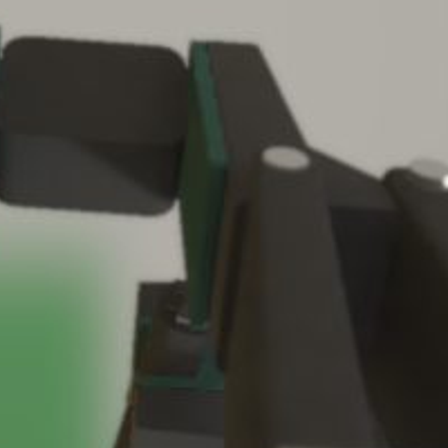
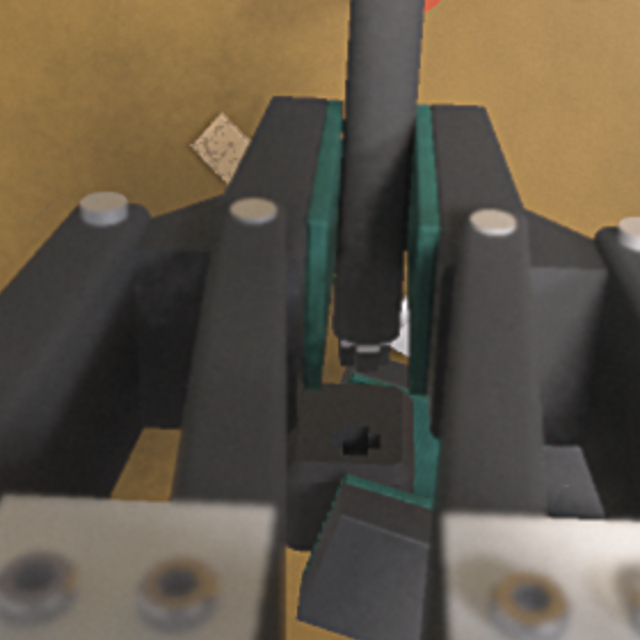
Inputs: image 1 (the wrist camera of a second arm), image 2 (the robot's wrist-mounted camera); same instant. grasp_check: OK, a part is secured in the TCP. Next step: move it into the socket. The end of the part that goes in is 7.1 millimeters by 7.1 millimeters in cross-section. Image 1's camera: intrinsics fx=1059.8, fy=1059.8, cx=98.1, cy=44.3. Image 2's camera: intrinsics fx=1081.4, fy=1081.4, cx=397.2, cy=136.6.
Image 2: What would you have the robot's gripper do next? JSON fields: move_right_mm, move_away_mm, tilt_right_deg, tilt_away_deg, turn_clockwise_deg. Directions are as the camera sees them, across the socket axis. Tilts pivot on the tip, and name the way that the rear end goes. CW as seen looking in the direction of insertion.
{"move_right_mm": -0.5, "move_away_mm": 13.9, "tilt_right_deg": -1, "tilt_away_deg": -6, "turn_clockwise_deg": 10}

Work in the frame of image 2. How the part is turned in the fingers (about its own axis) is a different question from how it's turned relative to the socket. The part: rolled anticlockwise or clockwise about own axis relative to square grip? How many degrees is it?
Anticlockwise, 10°
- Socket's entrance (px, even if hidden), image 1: (119, 176)
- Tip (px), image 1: (194, 290)
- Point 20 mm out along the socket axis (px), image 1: (110, 265)
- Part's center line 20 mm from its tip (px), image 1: (169, 365)
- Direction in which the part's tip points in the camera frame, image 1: [0.17, -0.78, -0.60]
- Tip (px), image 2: (363, 361)
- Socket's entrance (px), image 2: (355, 440)
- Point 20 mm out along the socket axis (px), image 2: (361, 334)
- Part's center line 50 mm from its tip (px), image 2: (386, 17)
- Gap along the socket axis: 24 mm
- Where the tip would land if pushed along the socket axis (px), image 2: (356, 496)
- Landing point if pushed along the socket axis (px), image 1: (213, 186)
